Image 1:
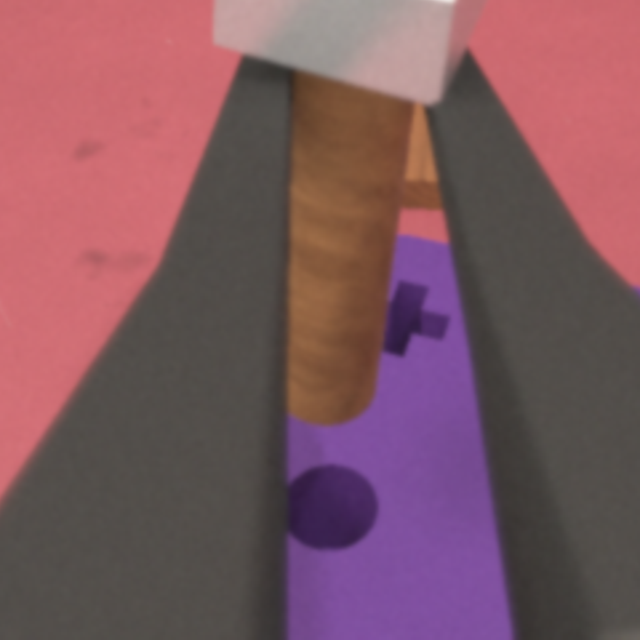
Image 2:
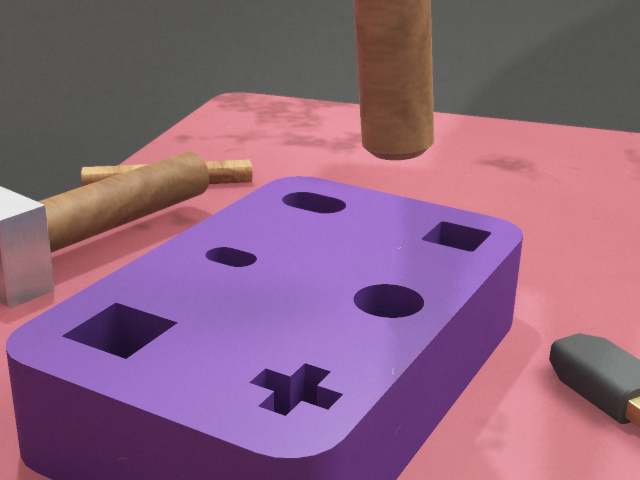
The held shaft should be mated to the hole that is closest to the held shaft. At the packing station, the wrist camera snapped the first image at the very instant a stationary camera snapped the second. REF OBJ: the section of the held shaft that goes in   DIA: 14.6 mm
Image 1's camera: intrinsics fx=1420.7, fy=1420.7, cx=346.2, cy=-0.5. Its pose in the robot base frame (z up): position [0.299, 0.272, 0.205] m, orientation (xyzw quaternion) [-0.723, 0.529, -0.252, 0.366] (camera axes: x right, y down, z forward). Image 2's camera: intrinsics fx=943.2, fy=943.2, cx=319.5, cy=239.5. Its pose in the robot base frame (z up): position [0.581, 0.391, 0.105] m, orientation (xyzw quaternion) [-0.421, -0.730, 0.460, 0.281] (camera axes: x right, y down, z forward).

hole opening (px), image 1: [329, 506]
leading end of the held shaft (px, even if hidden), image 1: [323, 391]
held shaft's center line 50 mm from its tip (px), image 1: [350, 122]
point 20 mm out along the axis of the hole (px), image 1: [325, 427]
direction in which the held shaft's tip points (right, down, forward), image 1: [-0.07, 0.80, 0.59]
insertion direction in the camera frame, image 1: [0.02, 0.80, 0.61]
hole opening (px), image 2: [388, 300]
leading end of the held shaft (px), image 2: [398, 151]
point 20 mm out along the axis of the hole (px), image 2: [393, 214]
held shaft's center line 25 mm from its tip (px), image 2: [393, 27]
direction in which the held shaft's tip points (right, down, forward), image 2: [0.07, 0.91, 0.41]
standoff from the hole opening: 32.5 mm
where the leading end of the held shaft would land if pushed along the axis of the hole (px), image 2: [389, 293]
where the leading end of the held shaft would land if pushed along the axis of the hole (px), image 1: [330, 524]
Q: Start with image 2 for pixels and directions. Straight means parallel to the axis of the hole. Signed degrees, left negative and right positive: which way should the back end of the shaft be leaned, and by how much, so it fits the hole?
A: +6°
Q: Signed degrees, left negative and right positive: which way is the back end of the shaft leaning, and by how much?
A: -6°
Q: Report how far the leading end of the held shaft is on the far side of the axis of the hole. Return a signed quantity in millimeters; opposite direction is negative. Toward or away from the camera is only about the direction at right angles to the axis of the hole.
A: 3.2
